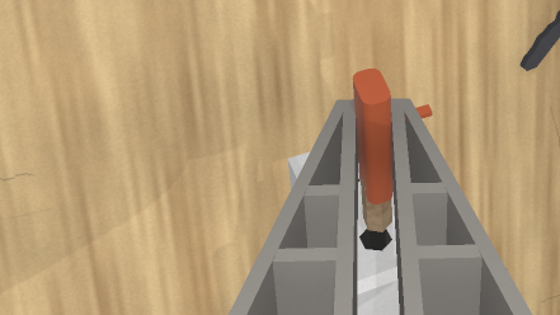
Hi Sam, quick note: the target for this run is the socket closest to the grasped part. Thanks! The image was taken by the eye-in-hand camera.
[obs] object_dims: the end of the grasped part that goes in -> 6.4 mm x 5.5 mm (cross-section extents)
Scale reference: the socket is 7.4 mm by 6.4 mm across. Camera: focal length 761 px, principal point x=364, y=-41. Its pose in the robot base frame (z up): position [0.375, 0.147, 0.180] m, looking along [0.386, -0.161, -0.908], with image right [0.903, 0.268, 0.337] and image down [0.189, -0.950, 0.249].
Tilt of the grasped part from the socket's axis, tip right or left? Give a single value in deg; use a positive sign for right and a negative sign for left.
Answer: 1
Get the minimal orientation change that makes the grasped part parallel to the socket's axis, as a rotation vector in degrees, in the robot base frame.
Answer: [-9, -3, -4]
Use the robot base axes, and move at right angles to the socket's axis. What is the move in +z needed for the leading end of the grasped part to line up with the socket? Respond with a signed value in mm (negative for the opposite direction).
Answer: -1.5
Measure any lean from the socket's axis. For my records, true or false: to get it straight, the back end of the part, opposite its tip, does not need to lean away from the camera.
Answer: False
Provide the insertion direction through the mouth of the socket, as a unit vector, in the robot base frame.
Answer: [0.37, -0.91, -0.20]
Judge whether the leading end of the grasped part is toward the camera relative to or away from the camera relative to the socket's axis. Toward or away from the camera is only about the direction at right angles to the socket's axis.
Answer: Toward
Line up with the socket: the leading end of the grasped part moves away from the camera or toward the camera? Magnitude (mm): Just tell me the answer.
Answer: Away, 1.5 mm
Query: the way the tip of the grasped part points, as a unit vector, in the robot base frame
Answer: [0.42, -0.84, -0.35]
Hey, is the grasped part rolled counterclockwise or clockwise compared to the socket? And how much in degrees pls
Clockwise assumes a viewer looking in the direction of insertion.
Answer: Clockwise, 4°
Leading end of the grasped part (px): x=377, y=220
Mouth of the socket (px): x=375, y=238
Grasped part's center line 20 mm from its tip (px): x=374, y=161
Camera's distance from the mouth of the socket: 17.7 cm
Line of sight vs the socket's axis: 42°
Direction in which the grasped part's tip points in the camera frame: [0.04, 0.79, 0.61]
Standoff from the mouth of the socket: 7.0 mm
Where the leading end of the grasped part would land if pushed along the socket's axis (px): x=378, y=243
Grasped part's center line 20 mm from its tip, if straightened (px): x=375, y=148
